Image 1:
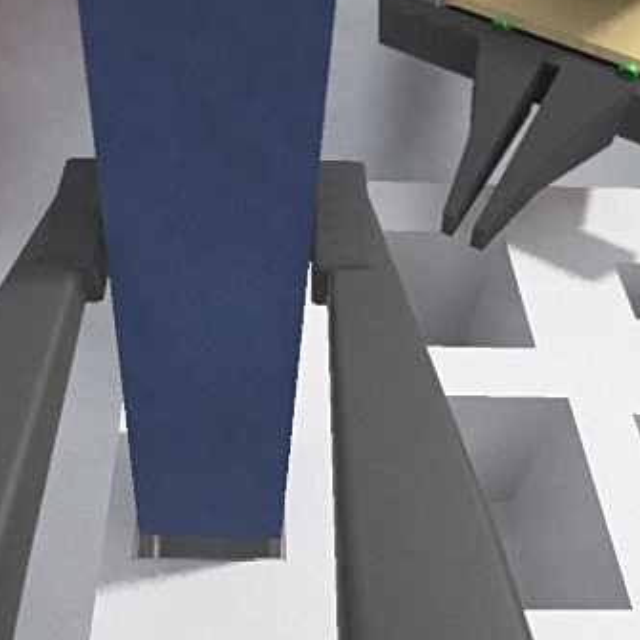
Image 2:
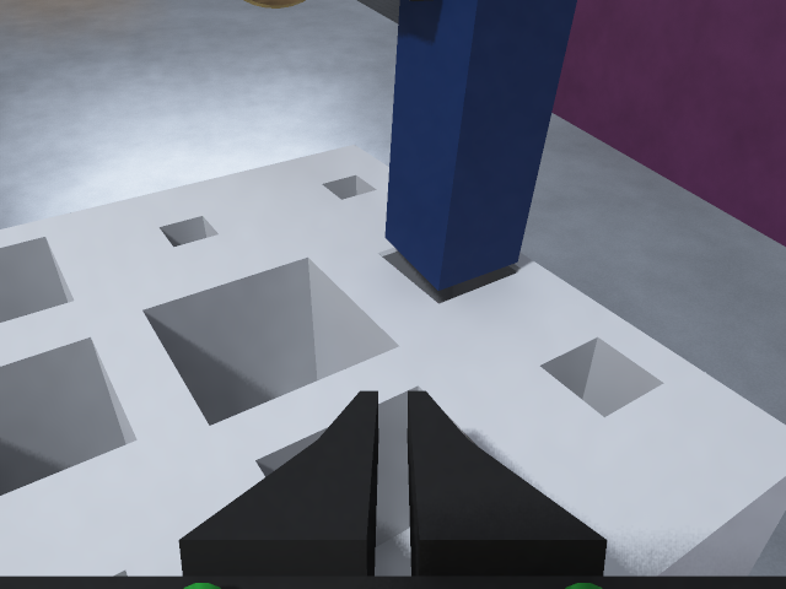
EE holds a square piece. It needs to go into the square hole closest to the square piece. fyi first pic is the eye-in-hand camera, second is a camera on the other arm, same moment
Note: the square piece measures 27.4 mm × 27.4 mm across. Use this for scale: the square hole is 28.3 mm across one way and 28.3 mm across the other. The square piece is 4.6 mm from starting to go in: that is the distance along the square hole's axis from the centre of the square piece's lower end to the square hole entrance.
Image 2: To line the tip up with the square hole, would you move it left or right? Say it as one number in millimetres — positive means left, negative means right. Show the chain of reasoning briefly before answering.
Tip at [450, 249], square hole at [449, 261]
Gap along the axis ≈ 4.6 mm
Pushed straight in, it lands at [449, 263]
Its miss has a component of 0.2 px right
Scale that way ≈ 3.45 px/mm
Offset = 0.2 / 3.45 = 0.1 mm
Answer: 0.1
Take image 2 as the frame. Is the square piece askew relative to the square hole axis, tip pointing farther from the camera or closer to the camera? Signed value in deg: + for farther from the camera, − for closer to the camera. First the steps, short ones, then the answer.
Tip at [450, 249]
50 mm back along its center line: [474, 79]
If it were straight, that would be at [463, 73]
The difference has a component of 4.7 px closer to the camera
At about 1.27 px/mm, that's 4.7 / 1.27 = 3.7 mm
Its top leans asin(3.7 / 50) = 4° that way, so its tip points farther from the camera
Answer: 4
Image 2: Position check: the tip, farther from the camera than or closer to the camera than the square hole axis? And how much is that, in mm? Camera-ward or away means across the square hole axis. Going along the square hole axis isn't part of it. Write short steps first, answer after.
Image 2: tip at [450, 249], square hole at [449, 261]
Image 1: tip at [215, 475], square hole at [212, 489]
Let g be the gap along the axis, d the offset away from image 2's camera, and s the offset to the right in image 2
s ≈ 0.1 mm
In image 2 it looks 3.4 mm out along the axis: 0.85 g + 0.53 d = 3.4
In image 1 it looks 2.7 mm out along the axis: 0.46 g - 0.65 d + 0.61 s = 2.7
Solving: g = 4.5 mm, d = -0.9 mm
Answer: 0.9 mm closer
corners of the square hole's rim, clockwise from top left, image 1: [150, 428], [279, 430], [281, 556], [136, 555]
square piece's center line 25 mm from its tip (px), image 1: [215, 398]
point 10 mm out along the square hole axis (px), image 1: [211, 465]
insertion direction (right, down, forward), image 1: [-0.05, 0.69, 0.72]
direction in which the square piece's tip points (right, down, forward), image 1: [-0.05, 0.76, 0.65]
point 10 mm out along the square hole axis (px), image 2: [451, 231]
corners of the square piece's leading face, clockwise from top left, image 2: [384, 237], [460, 214], [517, 262], [438, 290]
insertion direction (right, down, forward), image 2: [-0.01, 0.82, 0.58]
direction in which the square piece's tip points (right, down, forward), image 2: [-0.06, 0.77, 0.64]
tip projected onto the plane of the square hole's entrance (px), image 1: [215, 485]
